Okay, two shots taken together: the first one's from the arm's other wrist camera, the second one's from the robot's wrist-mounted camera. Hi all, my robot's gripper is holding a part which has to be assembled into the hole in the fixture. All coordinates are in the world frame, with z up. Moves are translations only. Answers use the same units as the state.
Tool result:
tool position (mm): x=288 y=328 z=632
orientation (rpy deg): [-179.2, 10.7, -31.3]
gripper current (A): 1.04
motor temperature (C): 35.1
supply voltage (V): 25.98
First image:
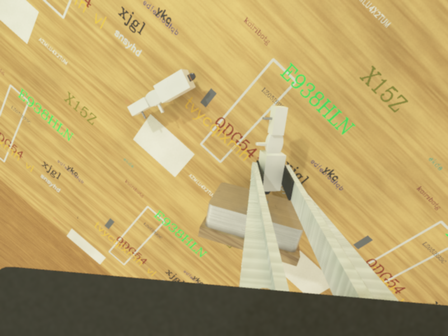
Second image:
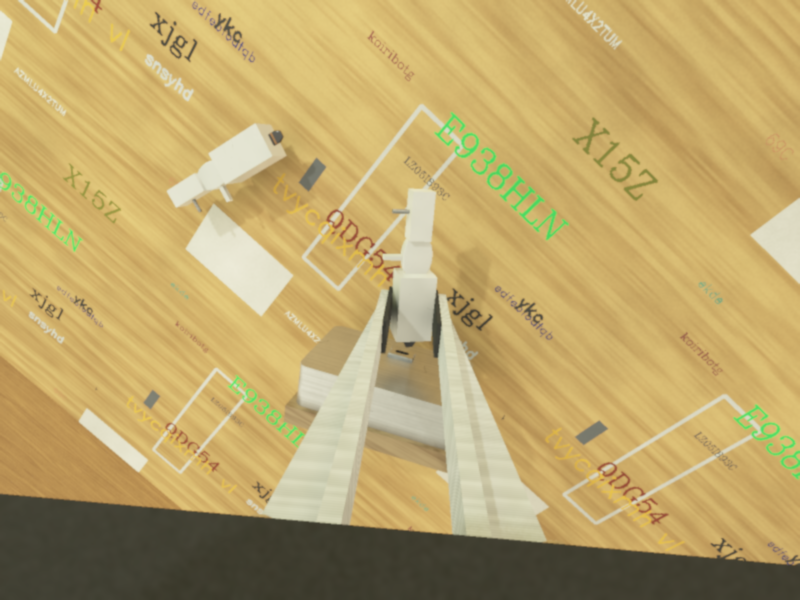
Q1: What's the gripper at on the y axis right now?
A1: 328
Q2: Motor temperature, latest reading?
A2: 35.1 C
